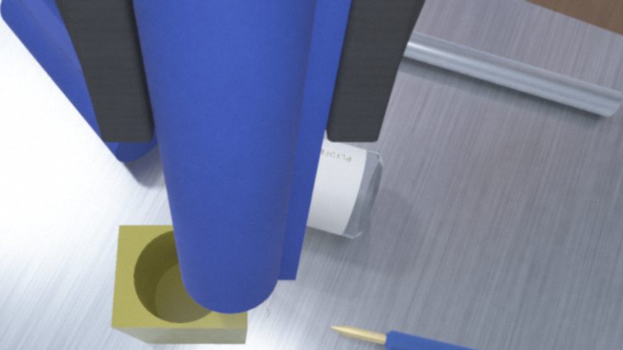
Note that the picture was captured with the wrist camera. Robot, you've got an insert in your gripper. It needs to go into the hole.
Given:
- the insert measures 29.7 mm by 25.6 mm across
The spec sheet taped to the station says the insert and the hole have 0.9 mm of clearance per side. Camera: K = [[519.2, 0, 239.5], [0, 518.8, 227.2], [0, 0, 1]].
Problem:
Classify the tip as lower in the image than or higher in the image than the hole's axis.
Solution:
Lower

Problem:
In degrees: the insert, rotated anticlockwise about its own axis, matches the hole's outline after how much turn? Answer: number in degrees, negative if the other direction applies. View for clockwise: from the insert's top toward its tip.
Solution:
0

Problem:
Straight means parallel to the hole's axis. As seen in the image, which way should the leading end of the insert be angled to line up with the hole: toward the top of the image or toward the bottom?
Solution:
top

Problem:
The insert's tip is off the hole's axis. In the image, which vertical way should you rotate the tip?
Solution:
Up

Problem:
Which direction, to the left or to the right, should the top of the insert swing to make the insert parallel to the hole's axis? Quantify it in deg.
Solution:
0°

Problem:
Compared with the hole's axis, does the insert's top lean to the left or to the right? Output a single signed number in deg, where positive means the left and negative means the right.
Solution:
0
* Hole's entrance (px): (181, 275)
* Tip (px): (230, 269)
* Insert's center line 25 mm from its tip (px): (229, 212)
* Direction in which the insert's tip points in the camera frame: [-0.01, 0.56, 0.83]
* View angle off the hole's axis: 13°

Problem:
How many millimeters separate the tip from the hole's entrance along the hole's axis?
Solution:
Unclear when looking along the axis: probably 6 to 22 mm. A look from the side would settle it.
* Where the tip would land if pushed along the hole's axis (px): (231, 278)
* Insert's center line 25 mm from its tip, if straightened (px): (228, 244)
